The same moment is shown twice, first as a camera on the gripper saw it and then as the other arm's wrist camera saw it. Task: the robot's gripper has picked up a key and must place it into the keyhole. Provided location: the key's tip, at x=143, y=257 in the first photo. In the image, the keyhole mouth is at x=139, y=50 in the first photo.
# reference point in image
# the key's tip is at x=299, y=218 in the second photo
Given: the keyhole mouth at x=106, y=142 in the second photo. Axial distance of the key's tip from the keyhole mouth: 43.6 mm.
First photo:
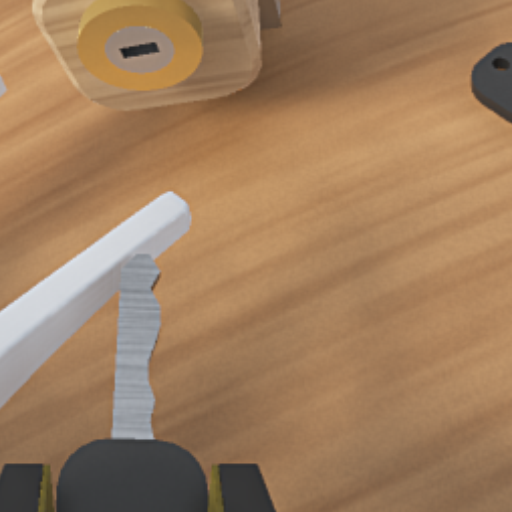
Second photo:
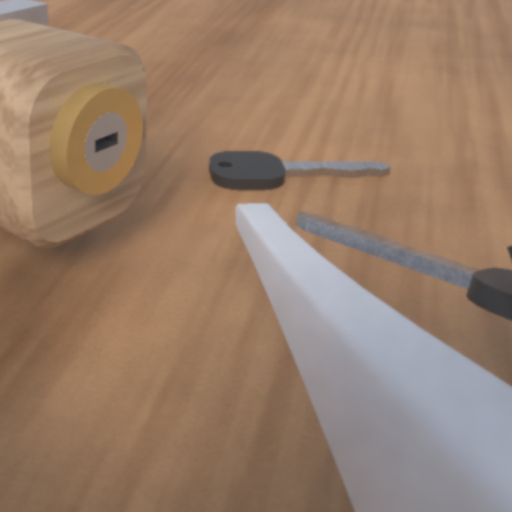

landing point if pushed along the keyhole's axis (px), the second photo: x=112, y=151
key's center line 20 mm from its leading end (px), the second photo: x=413, y=257

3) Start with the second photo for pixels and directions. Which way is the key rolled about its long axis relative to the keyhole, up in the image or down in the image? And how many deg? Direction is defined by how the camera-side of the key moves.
18.2° up

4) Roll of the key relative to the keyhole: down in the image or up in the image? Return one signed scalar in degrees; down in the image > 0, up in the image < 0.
-18.2

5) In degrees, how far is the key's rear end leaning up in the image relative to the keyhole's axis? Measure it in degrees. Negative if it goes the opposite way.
0.3

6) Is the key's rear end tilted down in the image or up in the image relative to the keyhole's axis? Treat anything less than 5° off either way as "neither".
neither

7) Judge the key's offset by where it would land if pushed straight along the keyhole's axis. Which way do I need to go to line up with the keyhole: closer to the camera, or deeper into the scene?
Closer to the camera.
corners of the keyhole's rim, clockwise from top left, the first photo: x=119, y=48, x=155, y=41, x=160, y=51, x=124, y=58
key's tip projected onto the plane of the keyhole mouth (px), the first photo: x=154, y=58
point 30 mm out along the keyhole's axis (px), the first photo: x=130, y=178

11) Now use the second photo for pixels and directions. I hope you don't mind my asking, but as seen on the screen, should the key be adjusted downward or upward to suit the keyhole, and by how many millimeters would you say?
Upward, 1.4 mm

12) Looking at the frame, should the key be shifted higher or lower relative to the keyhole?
Higher
